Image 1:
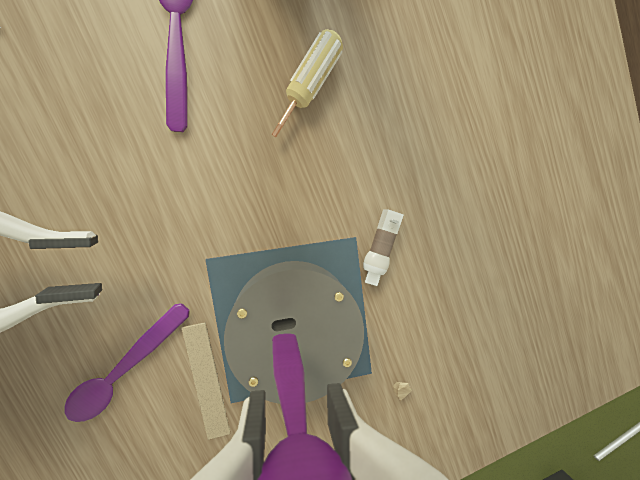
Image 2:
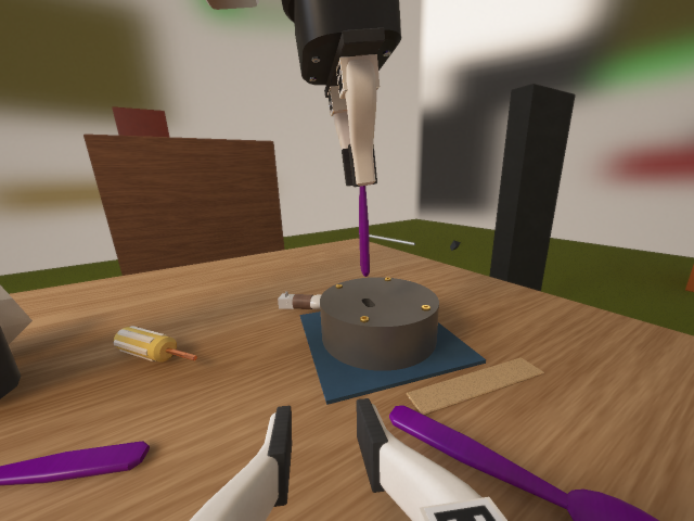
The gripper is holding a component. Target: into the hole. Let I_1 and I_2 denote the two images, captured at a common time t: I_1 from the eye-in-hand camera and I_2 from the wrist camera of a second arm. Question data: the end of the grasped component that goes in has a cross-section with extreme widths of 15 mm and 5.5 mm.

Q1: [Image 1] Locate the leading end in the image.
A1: [284, 336]
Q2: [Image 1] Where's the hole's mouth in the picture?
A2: [283, 324]
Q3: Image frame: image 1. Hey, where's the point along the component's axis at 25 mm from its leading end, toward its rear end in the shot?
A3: [286, 355]
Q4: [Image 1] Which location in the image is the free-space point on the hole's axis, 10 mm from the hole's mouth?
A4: [284, 330]
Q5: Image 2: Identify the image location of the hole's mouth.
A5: [368, 302]
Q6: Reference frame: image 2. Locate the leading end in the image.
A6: [365, 274]
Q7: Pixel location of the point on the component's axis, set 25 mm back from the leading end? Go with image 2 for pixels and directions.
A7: [364, 244]
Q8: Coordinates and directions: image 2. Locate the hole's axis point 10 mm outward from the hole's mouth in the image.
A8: [368, 291]
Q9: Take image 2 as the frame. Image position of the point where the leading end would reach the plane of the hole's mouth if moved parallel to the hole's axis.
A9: [365, 303]
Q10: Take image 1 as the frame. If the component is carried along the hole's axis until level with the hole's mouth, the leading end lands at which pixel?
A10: [283, 321]
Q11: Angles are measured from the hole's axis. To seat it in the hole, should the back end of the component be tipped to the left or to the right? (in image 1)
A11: left
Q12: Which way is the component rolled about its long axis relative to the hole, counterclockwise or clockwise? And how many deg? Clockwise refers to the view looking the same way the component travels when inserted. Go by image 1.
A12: 7 degrees clockwise
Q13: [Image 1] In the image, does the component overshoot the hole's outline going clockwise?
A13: Yes.
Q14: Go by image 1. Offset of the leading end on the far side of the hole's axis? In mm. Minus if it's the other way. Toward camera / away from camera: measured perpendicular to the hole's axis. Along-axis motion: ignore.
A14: -2
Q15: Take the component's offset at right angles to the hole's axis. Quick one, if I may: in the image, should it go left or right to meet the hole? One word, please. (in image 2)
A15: right
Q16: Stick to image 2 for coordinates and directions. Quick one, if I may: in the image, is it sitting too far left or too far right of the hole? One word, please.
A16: left
